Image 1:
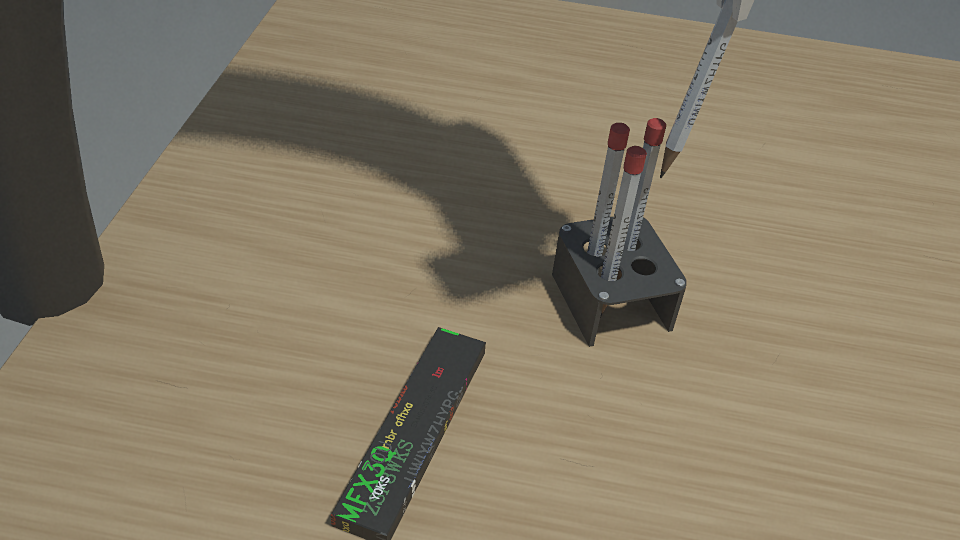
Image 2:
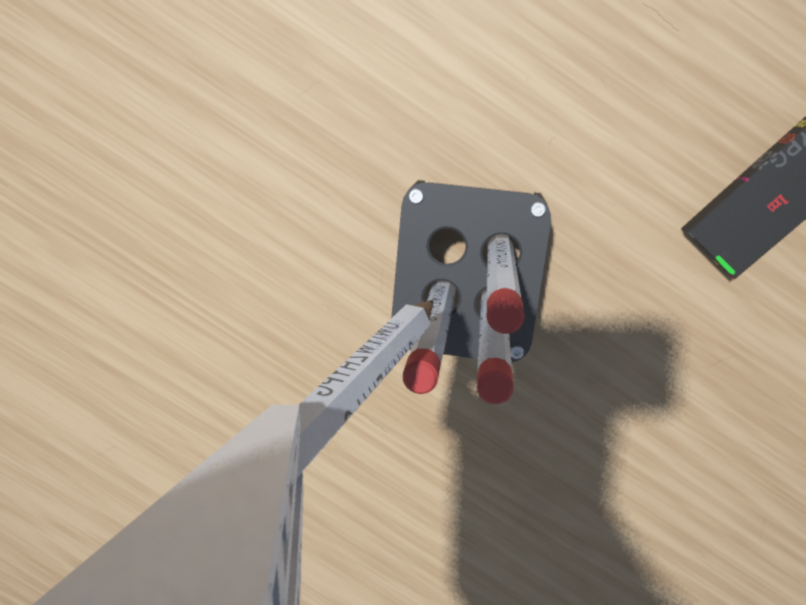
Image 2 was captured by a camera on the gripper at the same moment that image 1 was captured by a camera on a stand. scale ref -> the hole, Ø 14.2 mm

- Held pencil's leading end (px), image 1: (660, 177)
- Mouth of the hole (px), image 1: (643, 265)
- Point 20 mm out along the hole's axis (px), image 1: (650, 239)
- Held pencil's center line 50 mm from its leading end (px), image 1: (695, 95)
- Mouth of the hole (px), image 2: (447, 246)
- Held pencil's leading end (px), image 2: (432, 301)
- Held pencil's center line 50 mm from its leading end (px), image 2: (375, 359)
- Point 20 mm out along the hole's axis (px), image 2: (443, 257)
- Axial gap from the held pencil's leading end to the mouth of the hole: 58.9 mm
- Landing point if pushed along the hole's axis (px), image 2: (444, 260)
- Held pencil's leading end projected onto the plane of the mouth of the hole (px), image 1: (640, 259)
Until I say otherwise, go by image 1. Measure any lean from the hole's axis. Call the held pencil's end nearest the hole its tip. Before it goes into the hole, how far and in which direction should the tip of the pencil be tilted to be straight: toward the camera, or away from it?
8° away from the camera
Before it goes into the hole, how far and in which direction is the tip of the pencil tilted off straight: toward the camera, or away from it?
8° toward the camera
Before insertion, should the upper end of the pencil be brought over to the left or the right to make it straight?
left
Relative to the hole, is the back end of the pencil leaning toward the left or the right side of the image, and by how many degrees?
Toward the right side, 8 degrees
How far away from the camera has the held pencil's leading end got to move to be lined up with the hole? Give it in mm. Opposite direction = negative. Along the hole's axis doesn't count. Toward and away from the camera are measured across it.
-4.7
